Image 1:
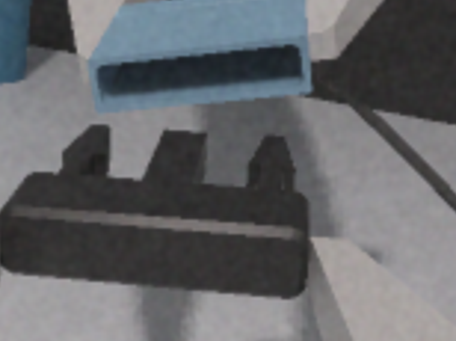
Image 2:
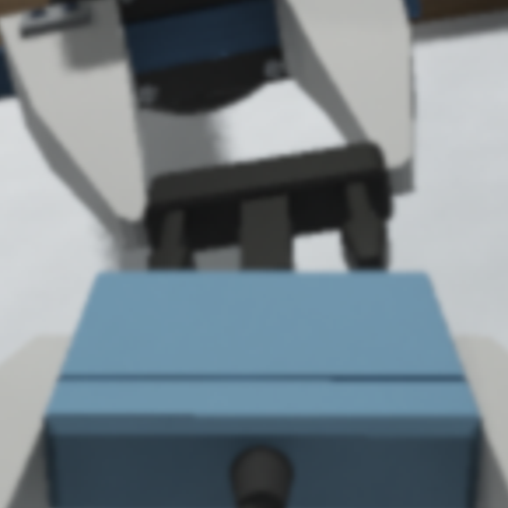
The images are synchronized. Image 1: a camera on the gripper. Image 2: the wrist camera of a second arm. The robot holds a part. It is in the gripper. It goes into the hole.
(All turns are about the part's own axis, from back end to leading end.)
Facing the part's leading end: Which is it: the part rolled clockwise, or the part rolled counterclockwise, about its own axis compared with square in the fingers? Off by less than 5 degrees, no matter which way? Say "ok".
ok
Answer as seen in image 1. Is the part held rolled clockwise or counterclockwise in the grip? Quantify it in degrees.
0 degrees
